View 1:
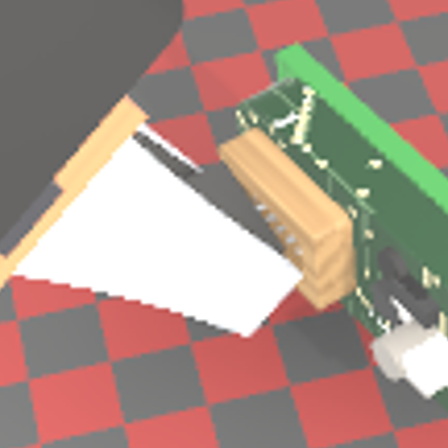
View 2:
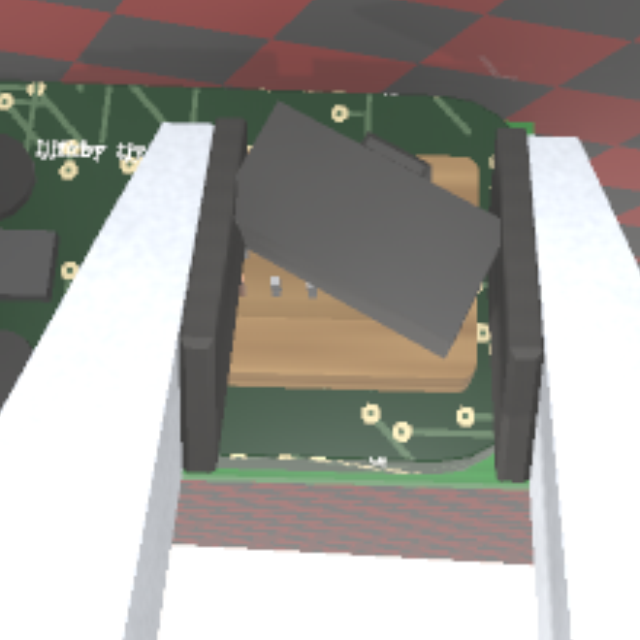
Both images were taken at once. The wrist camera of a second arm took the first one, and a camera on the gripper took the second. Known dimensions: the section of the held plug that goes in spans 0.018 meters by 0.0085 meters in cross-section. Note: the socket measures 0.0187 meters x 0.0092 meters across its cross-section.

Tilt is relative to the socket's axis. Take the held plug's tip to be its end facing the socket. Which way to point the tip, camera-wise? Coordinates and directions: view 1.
Toward the camera.
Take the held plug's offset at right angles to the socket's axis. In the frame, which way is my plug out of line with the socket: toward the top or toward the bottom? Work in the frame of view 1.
top
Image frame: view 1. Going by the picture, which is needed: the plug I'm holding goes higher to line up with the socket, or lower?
lower
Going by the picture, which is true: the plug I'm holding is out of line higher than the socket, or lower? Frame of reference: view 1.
higher
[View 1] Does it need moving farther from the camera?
No.
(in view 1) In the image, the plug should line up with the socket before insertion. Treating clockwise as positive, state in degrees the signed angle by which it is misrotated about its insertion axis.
+26°
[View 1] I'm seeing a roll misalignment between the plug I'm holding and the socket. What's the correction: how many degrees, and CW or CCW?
26° CCW
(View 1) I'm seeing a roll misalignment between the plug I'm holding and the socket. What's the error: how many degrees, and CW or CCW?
26° CW
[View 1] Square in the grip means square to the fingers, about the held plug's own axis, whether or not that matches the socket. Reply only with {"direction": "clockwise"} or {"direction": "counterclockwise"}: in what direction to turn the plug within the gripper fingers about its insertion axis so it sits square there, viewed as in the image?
{"direction": "counterclockwise"}
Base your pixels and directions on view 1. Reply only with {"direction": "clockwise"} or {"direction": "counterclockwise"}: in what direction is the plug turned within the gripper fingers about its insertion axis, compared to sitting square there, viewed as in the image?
{"direction": "clockwise"}
